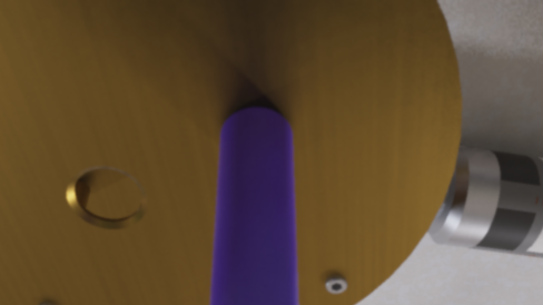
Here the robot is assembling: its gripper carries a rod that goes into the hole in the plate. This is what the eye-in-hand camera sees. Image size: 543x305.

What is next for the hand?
Tilt the rod's back end 5° nearer to the camera, pivoting on its tip. Move the rod 22.9 mm to the left and 16.9 mm further from the camera. Then slide it straight in.
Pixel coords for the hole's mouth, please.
[107, 199]
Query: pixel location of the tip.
[256, 137]
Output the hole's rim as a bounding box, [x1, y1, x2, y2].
[73, 171, 141, 224]
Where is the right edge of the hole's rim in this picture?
[141, 203]
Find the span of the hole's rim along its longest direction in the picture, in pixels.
69
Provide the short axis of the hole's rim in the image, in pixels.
51
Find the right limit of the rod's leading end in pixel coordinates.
[291, 143]
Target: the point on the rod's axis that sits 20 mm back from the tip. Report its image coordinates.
[255, 230]
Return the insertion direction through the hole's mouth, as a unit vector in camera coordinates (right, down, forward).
[0.00, -0.76, 0.65]
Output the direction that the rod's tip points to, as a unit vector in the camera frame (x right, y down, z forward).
[0.01, -0.81, 0.59]
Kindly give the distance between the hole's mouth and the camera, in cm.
12.0 cm
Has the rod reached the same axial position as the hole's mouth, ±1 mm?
yes
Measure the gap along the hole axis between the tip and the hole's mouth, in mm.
0.6
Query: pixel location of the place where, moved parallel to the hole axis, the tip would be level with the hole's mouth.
[256, 135]
